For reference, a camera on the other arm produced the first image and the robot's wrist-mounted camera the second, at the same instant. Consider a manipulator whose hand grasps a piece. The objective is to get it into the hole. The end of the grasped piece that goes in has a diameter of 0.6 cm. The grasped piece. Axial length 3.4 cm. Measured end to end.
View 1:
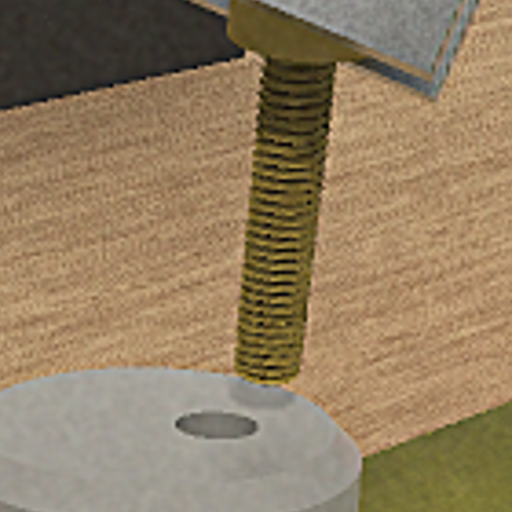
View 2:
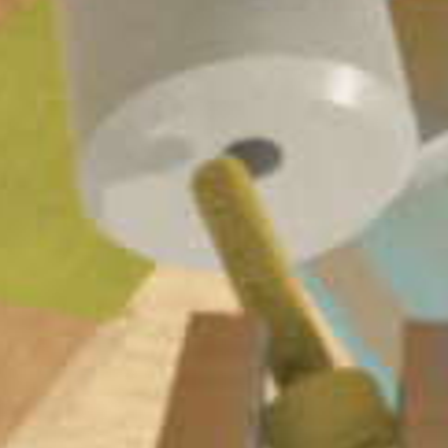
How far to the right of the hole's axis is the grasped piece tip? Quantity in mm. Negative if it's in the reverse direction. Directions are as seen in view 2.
-3.5

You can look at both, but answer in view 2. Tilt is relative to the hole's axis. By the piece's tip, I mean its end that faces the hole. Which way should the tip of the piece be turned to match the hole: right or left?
Right

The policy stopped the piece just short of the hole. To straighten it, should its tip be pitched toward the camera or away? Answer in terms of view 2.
Its tip should be pitched toward the camera.

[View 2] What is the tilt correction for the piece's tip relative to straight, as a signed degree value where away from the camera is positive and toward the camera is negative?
-3°

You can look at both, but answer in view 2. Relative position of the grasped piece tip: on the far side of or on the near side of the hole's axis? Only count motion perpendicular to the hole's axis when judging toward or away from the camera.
Near side

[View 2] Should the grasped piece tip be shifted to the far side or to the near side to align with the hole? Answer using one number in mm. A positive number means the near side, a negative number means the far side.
-3.8
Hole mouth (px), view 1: [216, 425]
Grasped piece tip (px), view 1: [266, 370]
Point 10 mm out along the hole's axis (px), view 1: [221, 310]
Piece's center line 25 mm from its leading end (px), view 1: [297, 80]
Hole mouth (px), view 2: [249, 159]
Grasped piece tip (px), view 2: [216, 176]
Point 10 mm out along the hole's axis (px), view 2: [264, 241]
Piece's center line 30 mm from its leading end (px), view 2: [325, 422]
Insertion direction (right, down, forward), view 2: [-0.17, -0.87, 0.46]
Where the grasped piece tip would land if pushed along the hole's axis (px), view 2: [210, 143]
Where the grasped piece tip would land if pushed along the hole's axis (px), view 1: [264, 415]
